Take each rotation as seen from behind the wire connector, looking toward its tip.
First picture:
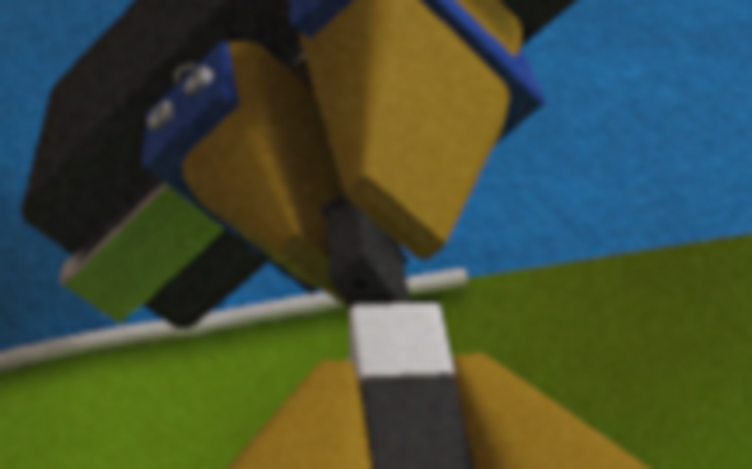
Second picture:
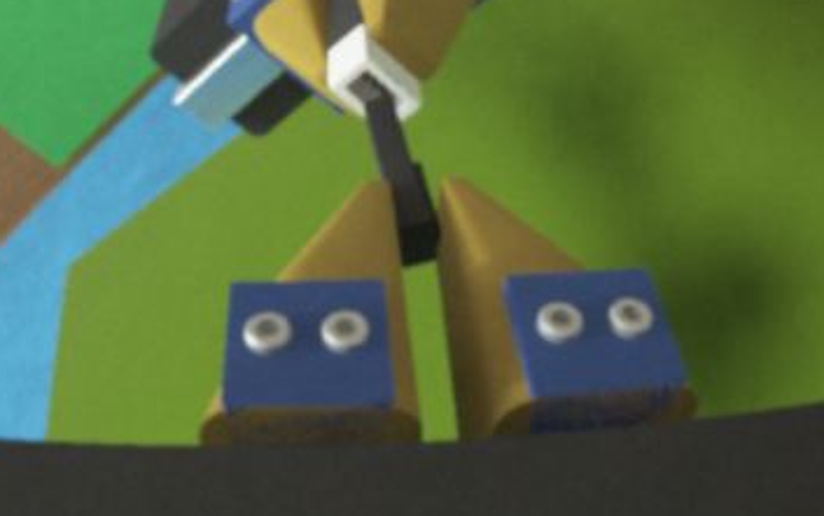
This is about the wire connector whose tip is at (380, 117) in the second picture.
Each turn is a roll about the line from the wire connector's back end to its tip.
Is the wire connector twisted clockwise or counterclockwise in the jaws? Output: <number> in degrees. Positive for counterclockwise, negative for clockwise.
9
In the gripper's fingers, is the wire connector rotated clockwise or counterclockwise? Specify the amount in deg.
counterclockwise, 9 degrees
